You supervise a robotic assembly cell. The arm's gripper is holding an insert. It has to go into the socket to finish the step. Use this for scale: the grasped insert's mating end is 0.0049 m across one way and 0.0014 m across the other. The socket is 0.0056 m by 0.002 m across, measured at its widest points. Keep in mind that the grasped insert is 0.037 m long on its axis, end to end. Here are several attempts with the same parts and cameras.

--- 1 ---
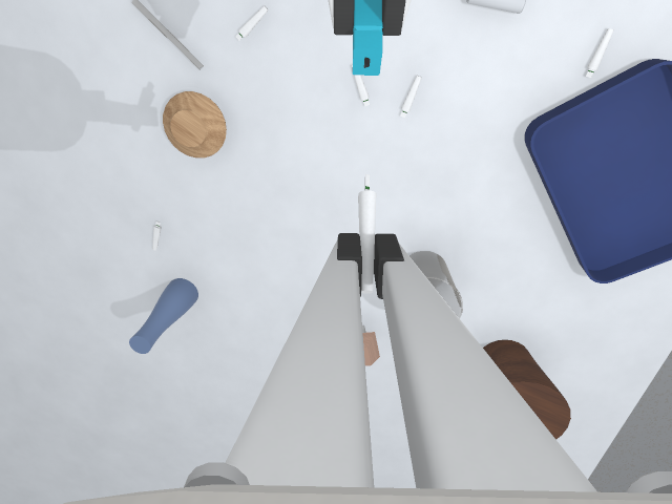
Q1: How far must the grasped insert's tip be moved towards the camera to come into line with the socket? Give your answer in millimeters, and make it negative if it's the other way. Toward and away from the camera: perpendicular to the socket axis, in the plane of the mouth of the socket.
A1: 0.0
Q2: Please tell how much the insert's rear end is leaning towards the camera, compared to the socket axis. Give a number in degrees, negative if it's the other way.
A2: 0
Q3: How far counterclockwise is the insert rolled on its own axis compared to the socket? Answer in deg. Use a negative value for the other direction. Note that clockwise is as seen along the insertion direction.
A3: 0
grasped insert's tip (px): [367, 177]
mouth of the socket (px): [367, 62]

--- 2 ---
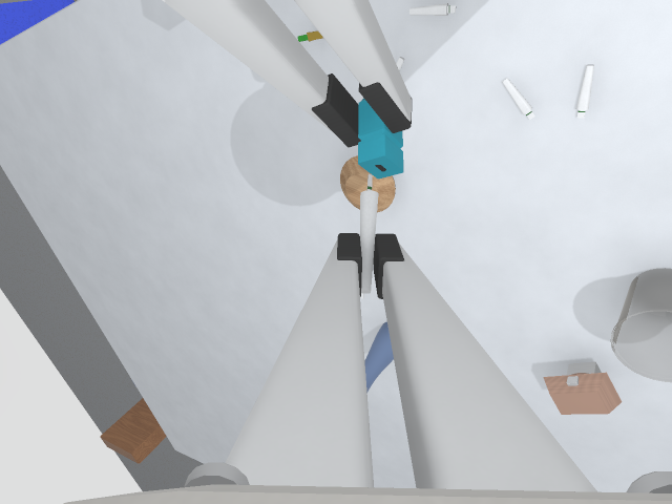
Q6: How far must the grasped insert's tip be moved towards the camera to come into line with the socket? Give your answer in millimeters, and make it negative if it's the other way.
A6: +0.8
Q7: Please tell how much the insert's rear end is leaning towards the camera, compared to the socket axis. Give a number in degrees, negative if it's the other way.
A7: 0
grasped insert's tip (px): [370, 177]
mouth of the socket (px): [381, 168]
